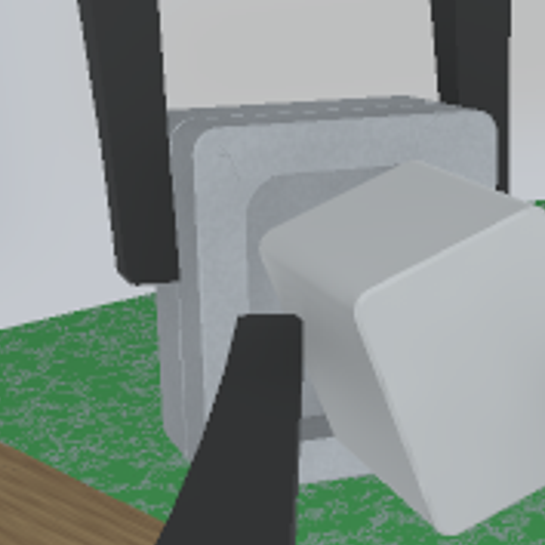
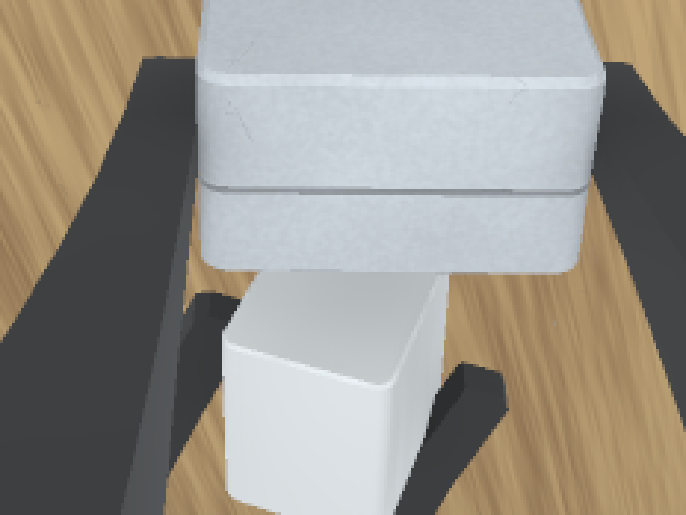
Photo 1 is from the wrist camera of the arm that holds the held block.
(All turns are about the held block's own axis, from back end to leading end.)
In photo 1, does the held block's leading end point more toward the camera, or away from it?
Away
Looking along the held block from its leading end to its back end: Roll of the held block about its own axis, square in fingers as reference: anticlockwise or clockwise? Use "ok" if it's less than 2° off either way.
Clockwise
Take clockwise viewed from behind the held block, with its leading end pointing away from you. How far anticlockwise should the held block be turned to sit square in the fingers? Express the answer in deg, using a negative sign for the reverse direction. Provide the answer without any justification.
-22
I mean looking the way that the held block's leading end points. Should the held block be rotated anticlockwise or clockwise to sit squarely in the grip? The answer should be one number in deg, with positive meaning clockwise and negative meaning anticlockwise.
22
